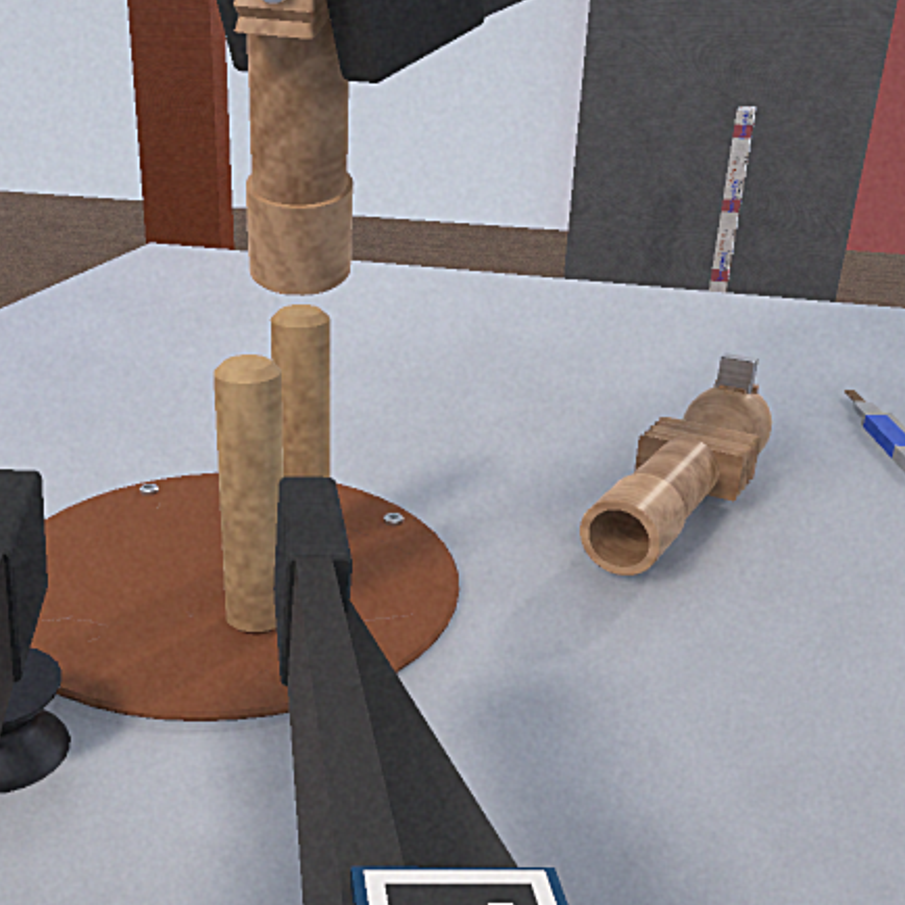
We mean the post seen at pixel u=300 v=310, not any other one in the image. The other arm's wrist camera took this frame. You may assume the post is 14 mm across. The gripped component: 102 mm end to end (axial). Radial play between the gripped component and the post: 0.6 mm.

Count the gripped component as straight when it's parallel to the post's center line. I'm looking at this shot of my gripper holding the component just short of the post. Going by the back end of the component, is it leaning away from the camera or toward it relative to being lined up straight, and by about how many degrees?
Toward the camera, 16°
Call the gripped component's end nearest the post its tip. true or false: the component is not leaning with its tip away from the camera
false
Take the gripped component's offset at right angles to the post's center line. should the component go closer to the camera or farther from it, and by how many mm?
farther from the camera, 36.6 mm
